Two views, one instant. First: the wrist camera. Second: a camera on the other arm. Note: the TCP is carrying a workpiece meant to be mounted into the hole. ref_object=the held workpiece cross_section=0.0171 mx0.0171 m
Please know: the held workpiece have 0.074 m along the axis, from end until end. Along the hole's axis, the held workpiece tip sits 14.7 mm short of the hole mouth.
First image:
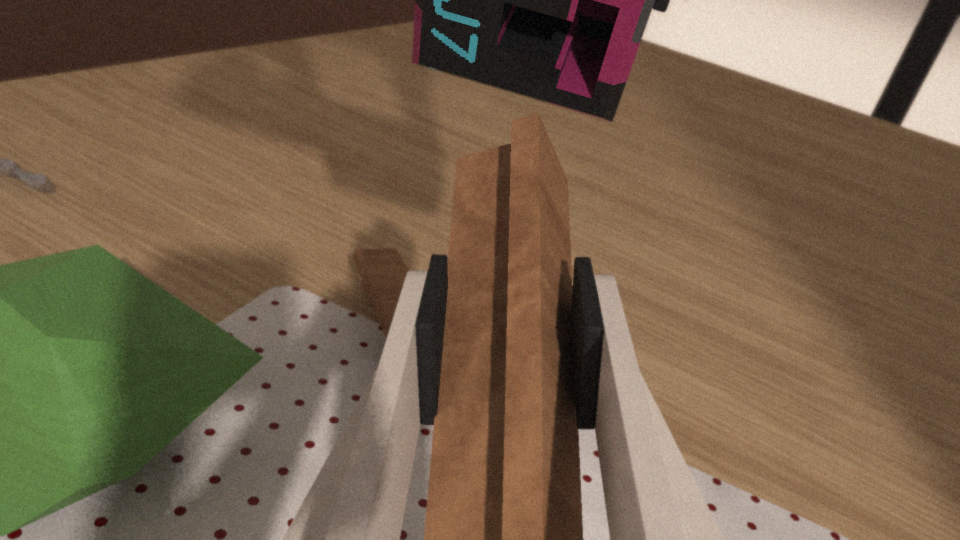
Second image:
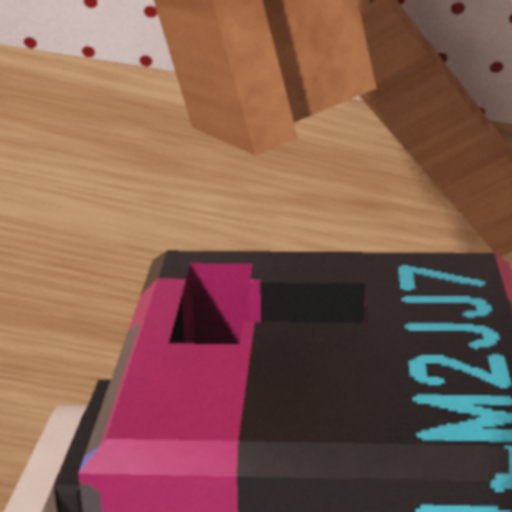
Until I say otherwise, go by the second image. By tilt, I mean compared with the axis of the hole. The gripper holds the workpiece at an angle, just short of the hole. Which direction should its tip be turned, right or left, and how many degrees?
Left, 14 degrees

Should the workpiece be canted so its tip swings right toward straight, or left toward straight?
Left

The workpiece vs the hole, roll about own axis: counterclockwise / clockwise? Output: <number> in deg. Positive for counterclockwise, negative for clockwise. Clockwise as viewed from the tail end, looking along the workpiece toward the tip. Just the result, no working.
+29

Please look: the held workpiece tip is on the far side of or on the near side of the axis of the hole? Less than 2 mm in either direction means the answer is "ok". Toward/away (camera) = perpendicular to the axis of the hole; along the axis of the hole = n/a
far side

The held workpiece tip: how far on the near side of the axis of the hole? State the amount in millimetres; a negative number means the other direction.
-16.2
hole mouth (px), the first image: (552, 40)
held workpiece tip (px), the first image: (508, 160)
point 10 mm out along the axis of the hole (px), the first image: (538, 74)
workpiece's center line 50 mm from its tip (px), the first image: (502, 412)
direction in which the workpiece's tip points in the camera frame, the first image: [0.04, -0.79, 0.61]
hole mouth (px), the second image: (272, 301)
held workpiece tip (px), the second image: (291, 111)
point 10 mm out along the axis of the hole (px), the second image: (271, 208)
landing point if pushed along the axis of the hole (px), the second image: (292, 240)
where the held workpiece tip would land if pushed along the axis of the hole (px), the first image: (528, 109)
